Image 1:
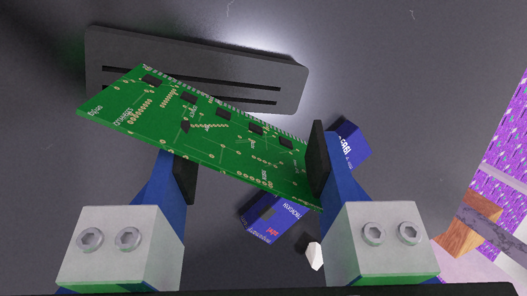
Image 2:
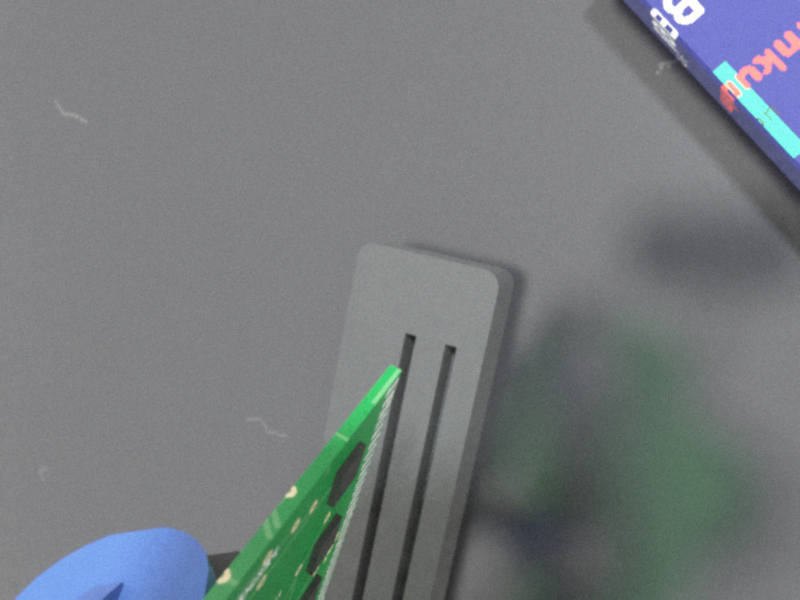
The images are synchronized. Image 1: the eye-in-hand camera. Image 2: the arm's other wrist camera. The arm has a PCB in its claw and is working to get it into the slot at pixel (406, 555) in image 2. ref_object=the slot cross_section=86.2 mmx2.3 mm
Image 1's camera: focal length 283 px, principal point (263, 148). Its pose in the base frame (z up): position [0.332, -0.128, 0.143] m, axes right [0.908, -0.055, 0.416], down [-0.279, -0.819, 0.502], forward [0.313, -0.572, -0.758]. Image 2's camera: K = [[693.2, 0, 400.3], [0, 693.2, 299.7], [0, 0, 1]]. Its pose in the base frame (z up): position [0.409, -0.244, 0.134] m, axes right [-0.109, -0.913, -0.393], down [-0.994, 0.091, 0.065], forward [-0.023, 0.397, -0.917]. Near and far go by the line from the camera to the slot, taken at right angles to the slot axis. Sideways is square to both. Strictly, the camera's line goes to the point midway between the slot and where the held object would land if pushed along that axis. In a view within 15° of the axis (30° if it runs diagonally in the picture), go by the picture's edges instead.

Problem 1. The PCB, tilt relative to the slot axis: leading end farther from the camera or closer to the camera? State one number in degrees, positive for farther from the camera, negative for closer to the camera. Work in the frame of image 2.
-18
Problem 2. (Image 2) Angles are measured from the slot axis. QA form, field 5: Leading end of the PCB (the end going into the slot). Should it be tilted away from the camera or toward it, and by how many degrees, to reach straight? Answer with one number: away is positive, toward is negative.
18°
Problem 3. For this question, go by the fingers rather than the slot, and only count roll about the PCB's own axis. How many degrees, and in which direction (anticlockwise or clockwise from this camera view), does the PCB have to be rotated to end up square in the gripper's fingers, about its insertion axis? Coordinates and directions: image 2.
28°, anticlockwise
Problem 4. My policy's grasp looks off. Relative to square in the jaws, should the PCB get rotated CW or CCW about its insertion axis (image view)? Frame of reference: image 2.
CCW
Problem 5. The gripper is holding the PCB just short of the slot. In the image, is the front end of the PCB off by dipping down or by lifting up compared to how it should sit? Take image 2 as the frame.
up
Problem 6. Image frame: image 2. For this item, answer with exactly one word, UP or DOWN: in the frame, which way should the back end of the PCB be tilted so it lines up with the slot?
UP
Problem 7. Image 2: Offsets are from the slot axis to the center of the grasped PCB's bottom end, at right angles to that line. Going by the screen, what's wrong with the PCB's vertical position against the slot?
It's high
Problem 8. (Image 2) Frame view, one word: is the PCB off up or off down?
up
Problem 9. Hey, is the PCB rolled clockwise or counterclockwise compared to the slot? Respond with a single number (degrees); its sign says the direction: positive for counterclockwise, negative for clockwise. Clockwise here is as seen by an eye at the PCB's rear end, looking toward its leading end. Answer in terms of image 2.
-14
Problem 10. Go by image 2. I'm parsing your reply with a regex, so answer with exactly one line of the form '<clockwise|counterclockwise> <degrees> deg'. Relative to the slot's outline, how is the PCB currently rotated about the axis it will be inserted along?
clockwise 14 deg
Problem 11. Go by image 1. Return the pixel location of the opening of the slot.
(202, 96)
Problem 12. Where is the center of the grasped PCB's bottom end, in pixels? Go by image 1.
(239, 111)
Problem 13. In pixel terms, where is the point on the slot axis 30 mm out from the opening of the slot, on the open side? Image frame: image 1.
(220, 122)
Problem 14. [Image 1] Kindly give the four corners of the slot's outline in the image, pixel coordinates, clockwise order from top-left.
(105, 85), (274, 101), (273, 105), (105, 90)
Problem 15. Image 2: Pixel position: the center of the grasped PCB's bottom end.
(331, 560)
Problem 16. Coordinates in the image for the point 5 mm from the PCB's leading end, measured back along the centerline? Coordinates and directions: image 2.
(316, 583)
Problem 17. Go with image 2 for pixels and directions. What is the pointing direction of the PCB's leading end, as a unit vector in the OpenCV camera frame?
[0.40, -0.44, 0.80]
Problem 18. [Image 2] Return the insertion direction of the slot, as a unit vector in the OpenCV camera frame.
[0.39, -0.06, 0.92]
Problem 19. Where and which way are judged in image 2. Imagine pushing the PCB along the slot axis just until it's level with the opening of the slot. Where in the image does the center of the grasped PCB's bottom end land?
(395, 505)
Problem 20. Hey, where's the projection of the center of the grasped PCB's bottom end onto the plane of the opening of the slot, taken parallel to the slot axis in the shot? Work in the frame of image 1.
(220, 90)
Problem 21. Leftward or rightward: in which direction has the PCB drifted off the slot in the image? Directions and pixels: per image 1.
Rightward
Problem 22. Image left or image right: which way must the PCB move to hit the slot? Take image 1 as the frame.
Image left
